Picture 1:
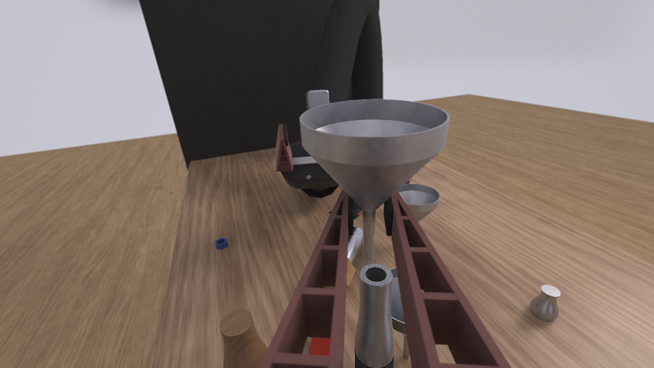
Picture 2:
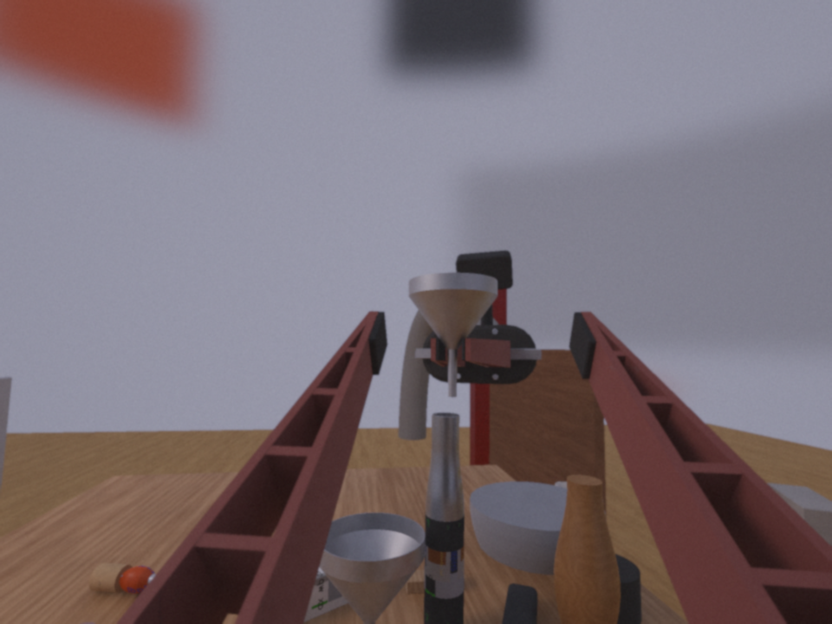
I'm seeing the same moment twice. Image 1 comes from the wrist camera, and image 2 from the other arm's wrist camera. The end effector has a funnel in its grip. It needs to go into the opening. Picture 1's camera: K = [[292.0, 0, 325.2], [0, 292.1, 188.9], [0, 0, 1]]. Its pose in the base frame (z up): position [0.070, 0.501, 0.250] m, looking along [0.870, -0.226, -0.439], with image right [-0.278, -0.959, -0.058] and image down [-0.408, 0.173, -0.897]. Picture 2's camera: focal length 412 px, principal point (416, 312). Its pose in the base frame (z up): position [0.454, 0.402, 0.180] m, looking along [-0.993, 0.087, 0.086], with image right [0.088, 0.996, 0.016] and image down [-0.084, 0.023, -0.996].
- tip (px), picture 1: (367, 257)
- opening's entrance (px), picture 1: (375, 274)
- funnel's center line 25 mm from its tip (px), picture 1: (368, 218)
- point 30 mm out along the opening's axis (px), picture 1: (376, 228)
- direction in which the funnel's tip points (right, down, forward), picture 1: [0.05, 0.88, 0.47]
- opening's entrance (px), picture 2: (445, 414)
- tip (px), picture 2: (452, 396)
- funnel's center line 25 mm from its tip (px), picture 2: (452, 358)
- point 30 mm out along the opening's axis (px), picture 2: (446, 368)
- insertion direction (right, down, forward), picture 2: [-0.02, 1.00, -0.09]
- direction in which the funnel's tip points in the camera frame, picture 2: [-0.01, 0.99, -0.12]
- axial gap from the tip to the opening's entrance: 0.0116 m
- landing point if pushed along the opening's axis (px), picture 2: (452, 414)
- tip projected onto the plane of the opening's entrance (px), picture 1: (367, 274)
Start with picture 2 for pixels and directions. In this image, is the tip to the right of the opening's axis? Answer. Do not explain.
yes
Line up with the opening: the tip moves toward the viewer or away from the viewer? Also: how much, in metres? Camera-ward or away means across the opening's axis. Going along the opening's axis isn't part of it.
0.0008 m away
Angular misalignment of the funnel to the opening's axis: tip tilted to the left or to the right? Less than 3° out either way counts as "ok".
ok
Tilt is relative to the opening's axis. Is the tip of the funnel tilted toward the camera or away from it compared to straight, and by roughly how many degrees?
Toward the camera, 2°
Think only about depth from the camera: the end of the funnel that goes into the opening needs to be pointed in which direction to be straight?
Away from the camera
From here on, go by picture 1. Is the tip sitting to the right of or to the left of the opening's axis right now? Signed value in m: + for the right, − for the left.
-0.0044
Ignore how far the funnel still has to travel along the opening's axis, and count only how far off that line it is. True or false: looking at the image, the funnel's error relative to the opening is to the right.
False
